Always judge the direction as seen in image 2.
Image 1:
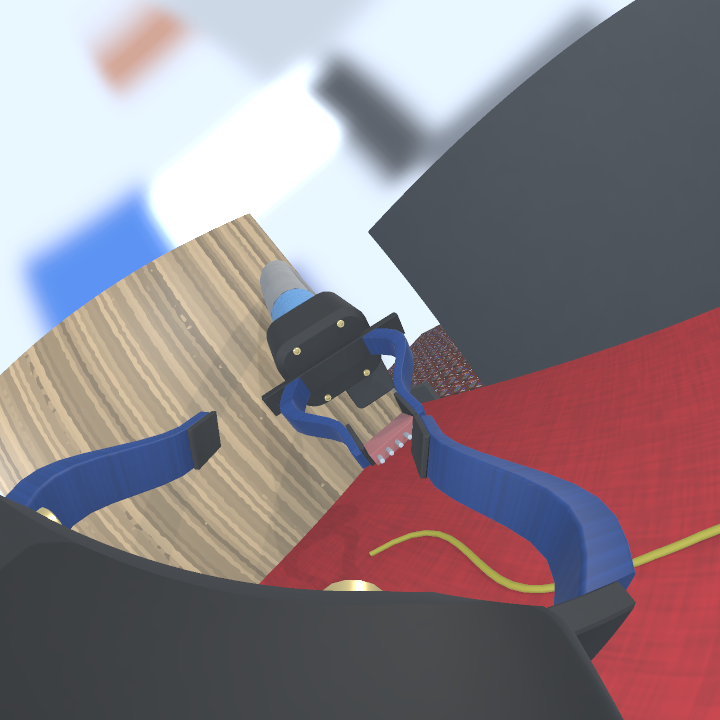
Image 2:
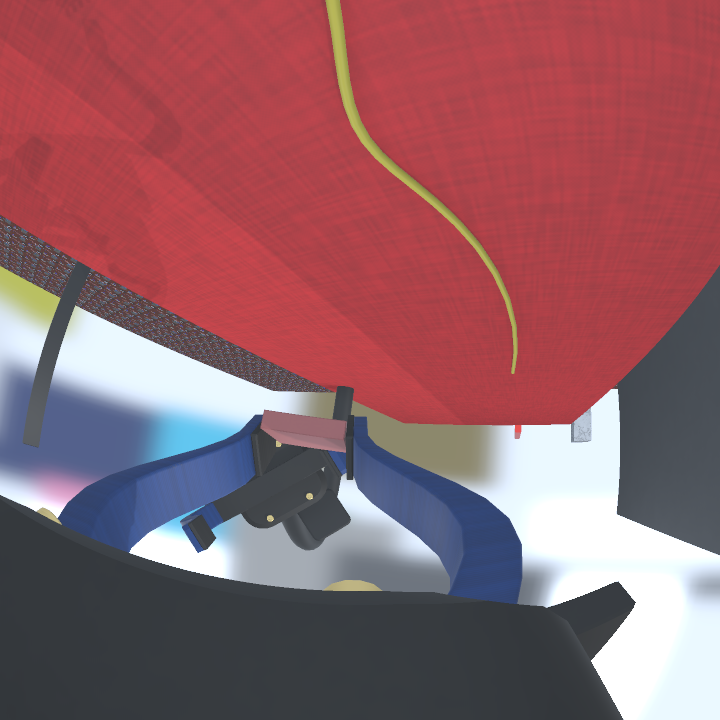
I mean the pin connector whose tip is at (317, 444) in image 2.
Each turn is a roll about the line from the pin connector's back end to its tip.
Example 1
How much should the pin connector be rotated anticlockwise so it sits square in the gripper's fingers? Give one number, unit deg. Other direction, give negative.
7

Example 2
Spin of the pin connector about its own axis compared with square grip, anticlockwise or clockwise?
clockwise
